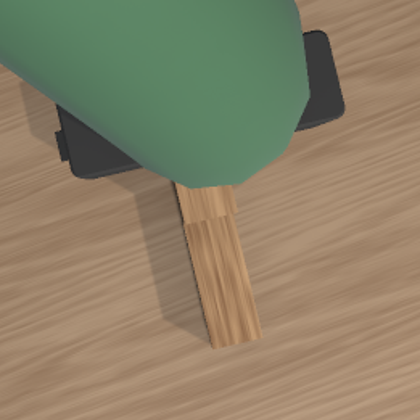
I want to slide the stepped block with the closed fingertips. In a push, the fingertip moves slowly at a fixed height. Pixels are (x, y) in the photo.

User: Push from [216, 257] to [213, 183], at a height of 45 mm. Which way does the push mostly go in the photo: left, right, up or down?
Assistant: up

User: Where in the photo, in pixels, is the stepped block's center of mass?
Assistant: [211, 229]

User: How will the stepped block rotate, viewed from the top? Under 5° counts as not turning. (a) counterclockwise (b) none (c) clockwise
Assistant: b
